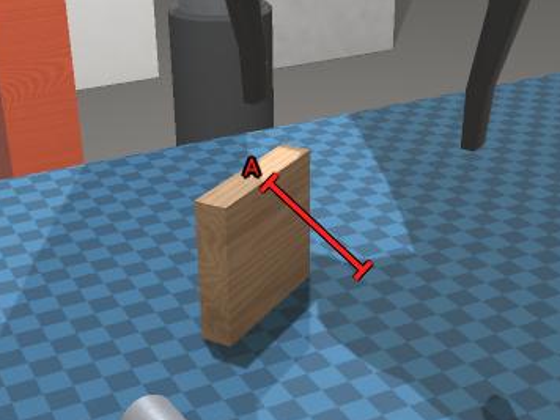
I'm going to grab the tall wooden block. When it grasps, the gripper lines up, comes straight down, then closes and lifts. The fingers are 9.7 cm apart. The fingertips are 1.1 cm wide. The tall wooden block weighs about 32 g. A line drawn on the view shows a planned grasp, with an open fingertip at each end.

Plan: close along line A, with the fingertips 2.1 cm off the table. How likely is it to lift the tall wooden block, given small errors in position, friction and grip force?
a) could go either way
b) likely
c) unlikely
c
